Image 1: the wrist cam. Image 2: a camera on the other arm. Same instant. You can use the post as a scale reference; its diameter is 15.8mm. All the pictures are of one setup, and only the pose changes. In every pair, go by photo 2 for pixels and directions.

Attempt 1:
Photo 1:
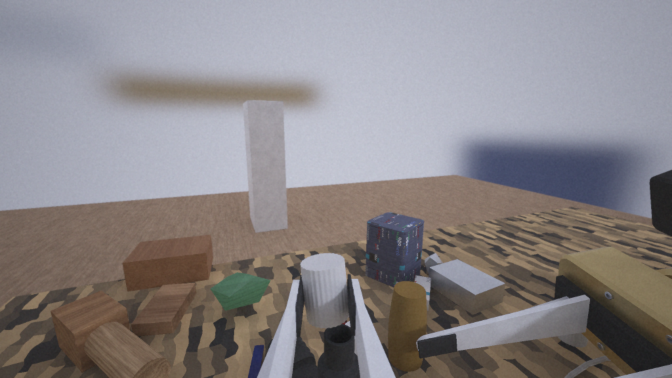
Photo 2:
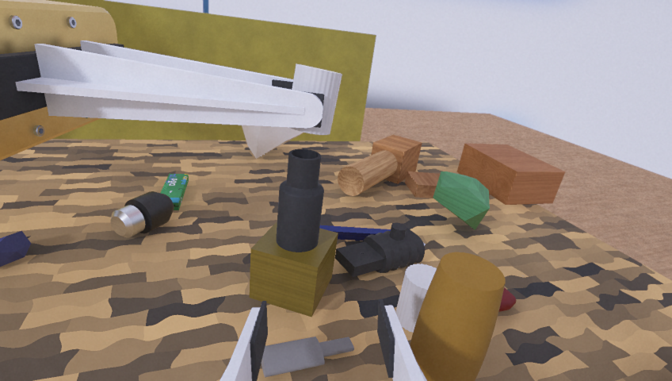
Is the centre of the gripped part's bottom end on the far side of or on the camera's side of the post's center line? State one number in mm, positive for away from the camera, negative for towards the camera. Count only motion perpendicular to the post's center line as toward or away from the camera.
6
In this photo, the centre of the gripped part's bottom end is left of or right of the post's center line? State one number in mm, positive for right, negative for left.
0
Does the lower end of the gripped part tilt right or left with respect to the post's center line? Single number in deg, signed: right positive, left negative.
-5
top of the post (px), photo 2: [305, 154]

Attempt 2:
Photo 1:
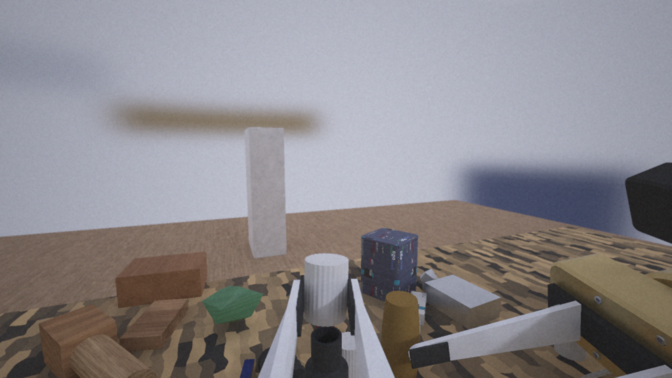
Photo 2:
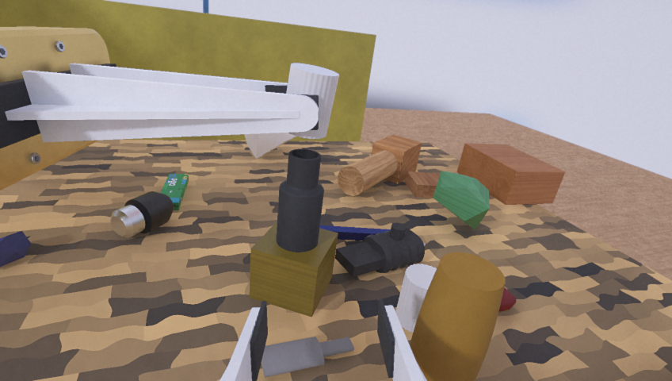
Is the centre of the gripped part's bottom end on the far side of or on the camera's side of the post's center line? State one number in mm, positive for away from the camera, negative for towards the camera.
1
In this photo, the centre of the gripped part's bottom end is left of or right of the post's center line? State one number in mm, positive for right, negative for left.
-2
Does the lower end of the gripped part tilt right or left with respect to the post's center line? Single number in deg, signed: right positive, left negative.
-5
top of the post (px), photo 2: [305, 154]
